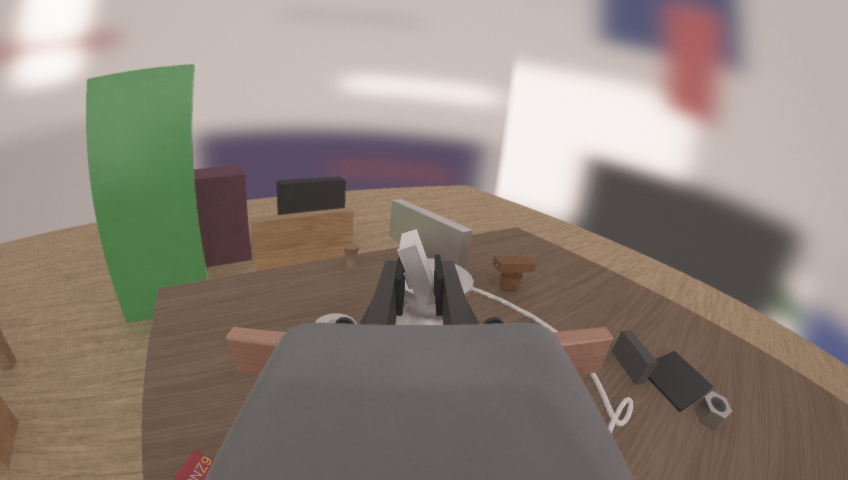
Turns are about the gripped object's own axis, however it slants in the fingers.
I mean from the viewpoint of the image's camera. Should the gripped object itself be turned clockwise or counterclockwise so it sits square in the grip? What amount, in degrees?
Clockwise, 19 degrees
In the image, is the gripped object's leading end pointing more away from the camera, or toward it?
Away
